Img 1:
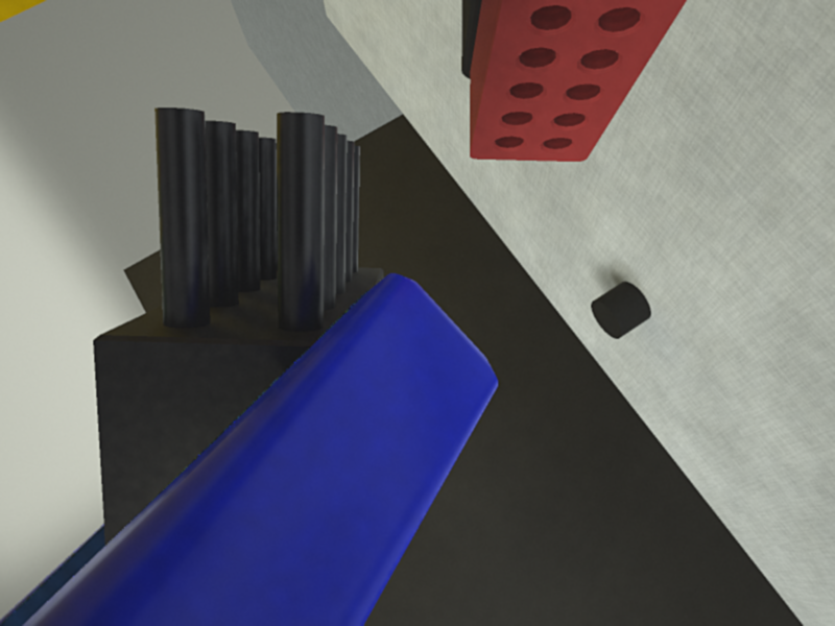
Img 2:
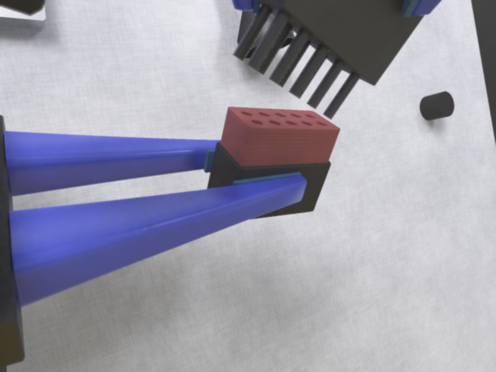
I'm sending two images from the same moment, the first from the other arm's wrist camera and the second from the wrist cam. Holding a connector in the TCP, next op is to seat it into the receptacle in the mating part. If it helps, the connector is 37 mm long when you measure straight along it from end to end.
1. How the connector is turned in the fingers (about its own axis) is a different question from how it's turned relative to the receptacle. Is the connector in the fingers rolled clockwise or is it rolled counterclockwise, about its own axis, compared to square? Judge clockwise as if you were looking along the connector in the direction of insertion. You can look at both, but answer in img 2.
counterclockwise
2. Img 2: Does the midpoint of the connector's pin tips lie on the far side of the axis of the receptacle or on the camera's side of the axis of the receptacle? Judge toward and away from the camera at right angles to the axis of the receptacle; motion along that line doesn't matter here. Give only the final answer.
camera's side
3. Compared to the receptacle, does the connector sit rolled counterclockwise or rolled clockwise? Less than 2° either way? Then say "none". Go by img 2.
none
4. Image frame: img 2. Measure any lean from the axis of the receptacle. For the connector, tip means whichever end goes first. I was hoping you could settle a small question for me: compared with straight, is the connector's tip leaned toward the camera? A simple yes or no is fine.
Yes
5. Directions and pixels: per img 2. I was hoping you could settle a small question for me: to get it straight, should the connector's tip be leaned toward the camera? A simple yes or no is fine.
No
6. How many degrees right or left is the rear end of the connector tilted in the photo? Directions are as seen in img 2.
17° right.
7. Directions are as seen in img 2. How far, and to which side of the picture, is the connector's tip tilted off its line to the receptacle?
17° to the left
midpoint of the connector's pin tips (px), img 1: (285, 132)
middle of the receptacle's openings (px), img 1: (554, 94)
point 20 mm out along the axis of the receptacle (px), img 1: (557, 229)
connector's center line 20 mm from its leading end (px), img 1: (286, 347)
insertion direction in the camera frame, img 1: [0.02, -0.98, 0.19]
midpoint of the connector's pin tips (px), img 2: (285, 89)
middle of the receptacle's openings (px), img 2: (285, 118)
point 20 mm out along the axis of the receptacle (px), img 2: (300, 68)
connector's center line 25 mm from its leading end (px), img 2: (338, 7)
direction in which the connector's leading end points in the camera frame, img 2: [-0.53, 0.81, 0.25]
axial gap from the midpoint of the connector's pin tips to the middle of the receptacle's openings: 21 mm
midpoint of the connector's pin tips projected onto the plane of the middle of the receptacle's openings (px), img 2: (266, 156)
